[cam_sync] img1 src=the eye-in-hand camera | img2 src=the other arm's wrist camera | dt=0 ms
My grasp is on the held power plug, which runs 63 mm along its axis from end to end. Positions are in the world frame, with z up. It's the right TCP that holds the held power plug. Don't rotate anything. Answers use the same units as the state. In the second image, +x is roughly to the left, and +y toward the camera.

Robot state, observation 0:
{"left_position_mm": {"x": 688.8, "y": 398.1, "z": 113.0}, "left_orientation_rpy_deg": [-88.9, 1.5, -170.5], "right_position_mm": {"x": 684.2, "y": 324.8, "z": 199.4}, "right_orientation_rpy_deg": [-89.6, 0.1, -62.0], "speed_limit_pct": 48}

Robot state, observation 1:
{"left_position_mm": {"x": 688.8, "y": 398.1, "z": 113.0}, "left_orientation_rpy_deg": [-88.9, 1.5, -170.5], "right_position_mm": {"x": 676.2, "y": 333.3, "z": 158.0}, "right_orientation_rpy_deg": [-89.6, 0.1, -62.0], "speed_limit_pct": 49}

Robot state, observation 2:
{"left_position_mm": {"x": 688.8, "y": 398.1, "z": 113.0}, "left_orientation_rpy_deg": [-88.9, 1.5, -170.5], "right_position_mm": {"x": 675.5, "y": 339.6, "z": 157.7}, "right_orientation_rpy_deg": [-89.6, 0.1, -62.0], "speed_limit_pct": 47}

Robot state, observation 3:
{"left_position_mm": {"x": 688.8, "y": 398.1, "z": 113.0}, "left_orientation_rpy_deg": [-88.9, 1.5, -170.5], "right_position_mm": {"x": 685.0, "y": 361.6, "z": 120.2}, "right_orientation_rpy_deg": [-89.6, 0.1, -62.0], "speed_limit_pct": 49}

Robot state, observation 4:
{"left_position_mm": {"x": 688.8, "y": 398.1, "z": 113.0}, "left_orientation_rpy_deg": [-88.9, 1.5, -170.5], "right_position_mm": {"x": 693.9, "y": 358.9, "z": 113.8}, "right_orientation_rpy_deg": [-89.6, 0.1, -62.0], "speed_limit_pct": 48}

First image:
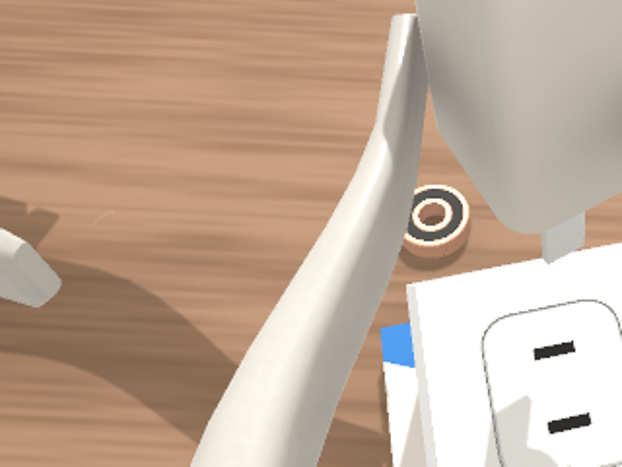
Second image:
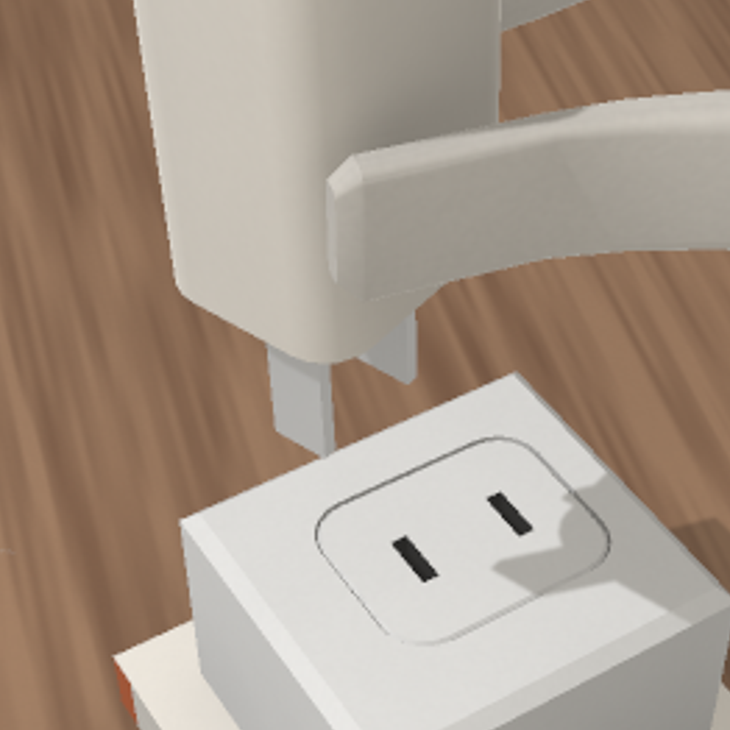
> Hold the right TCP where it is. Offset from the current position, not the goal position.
{"x": 0.0, "y": 0.0, "z": 0.0}
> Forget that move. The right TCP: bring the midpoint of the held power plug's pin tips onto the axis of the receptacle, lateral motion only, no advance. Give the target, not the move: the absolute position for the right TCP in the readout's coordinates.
{"x": 682.9, "y": 350.2, "z": 113.8}
